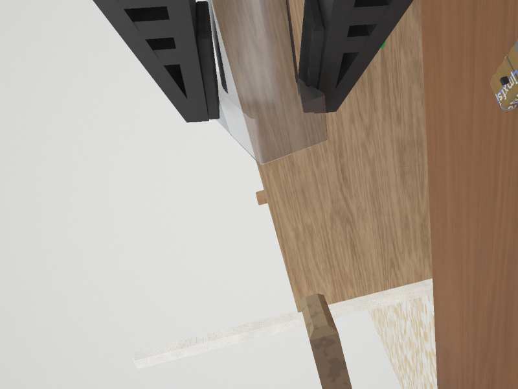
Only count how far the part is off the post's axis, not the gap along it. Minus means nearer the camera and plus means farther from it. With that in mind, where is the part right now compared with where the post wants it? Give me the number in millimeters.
-3.7 mm

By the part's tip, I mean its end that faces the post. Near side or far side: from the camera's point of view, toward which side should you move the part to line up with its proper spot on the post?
Far side

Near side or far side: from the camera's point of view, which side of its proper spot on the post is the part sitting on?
Near side

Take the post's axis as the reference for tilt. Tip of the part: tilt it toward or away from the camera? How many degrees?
Toward, 21°

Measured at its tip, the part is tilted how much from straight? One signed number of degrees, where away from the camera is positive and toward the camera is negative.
+21°

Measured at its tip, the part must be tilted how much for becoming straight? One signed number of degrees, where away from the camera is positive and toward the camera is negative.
-21°

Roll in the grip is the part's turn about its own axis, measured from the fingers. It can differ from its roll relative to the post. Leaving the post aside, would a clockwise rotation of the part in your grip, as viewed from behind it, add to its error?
No

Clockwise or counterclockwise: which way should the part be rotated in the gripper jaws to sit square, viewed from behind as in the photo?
Clockwise

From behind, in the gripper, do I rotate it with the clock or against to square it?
with

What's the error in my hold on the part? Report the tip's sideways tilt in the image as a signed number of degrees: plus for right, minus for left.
-5°

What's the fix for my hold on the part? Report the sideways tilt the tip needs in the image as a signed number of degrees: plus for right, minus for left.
5°

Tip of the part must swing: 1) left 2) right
2

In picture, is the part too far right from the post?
No

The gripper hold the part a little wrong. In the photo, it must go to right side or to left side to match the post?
Right side

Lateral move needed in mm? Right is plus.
0.7 mm

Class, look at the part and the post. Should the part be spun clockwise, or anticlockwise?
clockwise

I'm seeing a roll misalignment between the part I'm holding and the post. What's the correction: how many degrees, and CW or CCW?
18° CW
